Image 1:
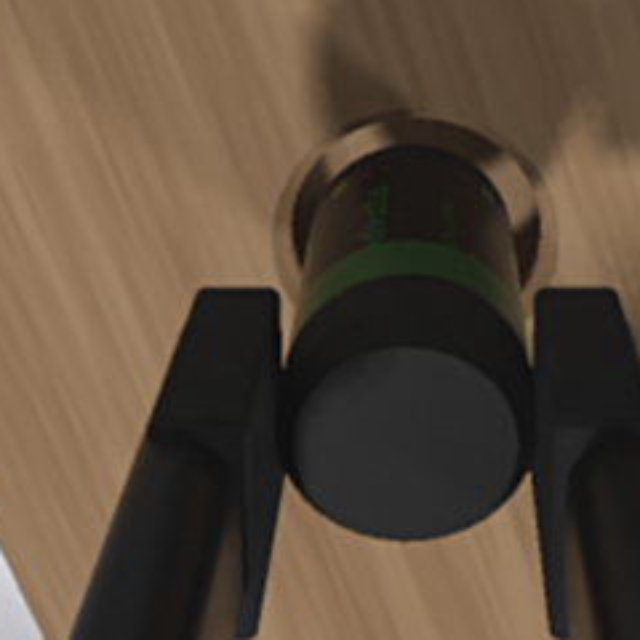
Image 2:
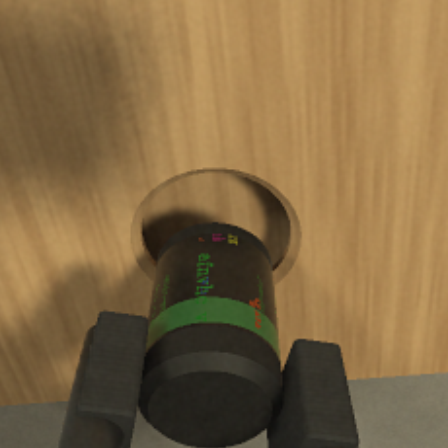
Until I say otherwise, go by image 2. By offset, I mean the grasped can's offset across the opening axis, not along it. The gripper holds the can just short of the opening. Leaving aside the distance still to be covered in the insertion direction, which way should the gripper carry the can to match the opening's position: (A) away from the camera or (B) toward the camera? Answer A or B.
B

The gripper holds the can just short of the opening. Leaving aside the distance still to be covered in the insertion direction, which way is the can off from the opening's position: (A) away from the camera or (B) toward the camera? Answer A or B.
A
